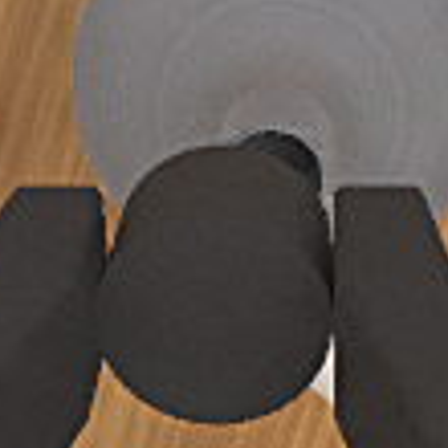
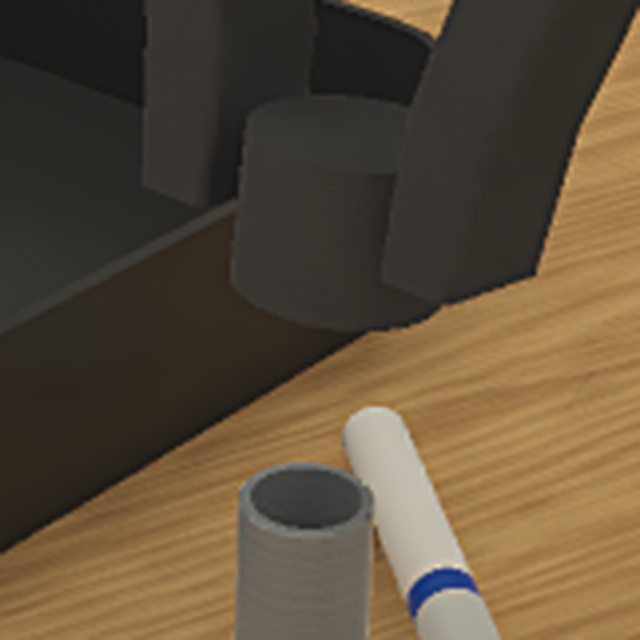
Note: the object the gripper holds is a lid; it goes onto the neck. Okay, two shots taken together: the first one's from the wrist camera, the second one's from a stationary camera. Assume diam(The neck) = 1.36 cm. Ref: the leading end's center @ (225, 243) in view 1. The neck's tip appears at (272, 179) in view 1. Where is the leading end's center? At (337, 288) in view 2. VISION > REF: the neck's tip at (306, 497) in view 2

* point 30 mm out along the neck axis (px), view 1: (260, 273)
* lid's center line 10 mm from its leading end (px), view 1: (218, 292)
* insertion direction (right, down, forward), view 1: [0.00, -0.33, 0.94]
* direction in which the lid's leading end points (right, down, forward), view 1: [0.00, -0.43, 0.90]
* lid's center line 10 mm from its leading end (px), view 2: (348, 189)
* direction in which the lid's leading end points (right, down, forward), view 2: [-0.09, 0.93, 0.34]
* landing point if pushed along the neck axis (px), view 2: (326, 516)
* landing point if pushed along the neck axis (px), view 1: (241, 168)

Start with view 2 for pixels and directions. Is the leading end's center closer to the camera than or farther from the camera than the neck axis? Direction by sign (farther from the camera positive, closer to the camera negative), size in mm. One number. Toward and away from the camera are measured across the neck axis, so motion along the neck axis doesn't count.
-3.1

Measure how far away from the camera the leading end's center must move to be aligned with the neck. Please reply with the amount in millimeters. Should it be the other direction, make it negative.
+3.1

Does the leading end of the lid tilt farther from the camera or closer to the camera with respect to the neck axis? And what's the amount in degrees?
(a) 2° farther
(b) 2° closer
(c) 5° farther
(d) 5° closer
d

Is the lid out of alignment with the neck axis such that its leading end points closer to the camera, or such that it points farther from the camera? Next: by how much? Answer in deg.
5° closer

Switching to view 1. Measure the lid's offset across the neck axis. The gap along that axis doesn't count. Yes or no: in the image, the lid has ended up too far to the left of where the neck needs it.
Yes

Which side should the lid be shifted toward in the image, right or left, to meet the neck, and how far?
Right, 3.6 mm
